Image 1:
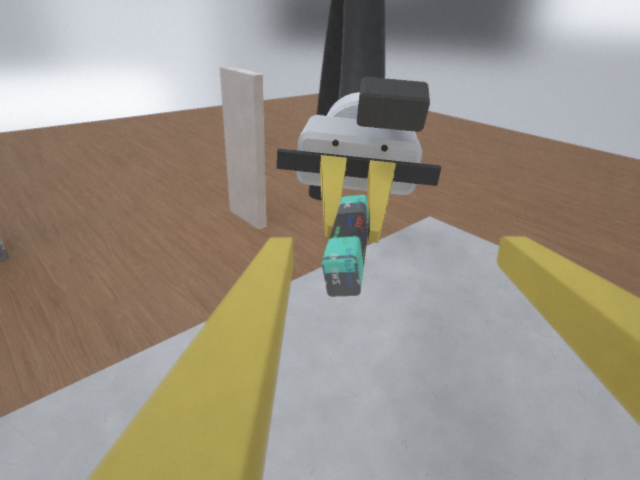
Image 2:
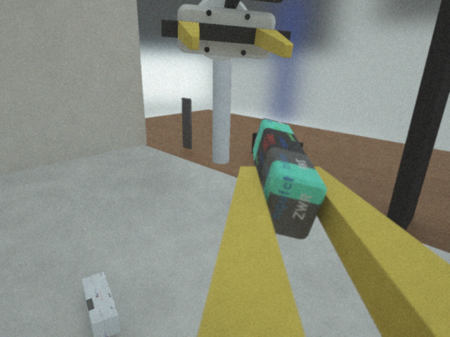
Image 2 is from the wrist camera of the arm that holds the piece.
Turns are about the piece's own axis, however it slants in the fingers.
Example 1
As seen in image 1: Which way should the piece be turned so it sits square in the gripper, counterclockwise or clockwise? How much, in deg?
14° clockwise
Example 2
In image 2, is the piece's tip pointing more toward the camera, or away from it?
away
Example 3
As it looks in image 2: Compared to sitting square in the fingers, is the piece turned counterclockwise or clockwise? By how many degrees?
14° clockwise
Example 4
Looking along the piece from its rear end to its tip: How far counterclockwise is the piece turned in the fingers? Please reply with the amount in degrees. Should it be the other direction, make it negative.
-14
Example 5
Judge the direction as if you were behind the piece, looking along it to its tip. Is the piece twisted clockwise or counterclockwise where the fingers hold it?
clockwise
